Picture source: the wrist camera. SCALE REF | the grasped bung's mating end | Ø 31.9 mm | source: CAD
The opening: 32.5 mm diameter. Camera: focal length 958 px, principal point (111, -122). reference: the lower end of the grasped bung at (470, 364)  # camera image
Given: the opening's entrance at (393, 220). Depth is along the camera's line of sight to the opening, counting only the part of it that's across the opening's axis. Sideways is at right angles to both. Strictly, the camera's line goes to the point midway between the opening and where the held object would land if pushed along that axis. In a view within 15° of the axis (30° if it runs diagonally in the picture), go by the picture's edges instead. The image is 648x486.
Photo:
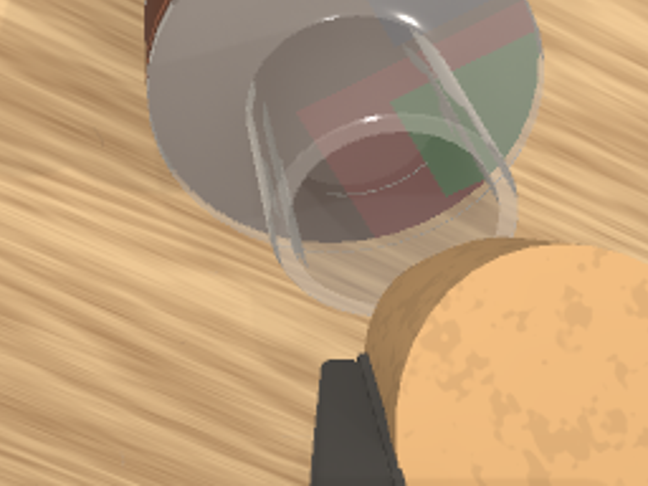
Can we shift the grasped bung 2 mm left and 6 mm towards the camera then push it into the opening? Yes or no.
No. That move goes the wrong way. Swing the grasped bung's rear end 13° left and 32° away from the camera, pivoting on its leading end. Shift the grasped bung 2 mm left and 6 mm away from the camera. Then guide it straight in.
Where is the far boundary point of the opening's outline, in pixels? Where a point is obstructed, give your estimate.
(424, 297)
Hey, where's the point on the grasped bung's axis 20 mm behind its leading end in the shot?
(539, 412)
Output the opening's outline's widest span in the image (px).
212
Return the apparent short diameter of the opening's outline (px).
169
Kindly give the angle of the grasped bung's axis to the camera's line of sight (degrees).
21
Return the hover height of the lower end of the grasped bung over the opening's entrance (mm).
34
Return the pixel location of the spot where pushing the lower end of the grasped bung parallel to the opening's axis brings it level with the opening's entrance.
(396, 184)
